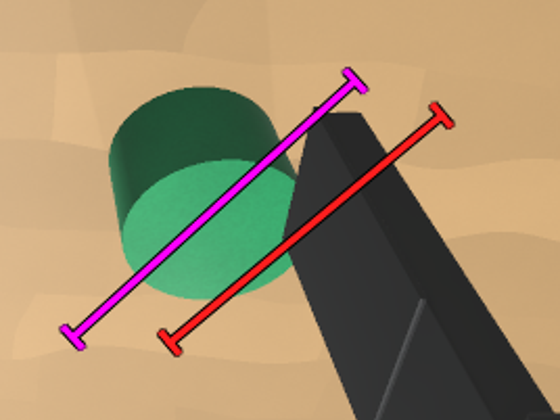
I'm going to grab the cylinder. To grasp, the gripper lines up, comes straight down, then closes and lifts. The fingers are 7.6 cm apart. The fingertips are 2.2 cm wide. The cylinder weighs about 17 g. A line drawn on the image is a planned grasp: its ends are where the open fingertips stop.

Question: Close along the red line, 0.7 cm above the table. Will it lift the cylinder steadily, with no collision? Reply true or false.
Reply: false
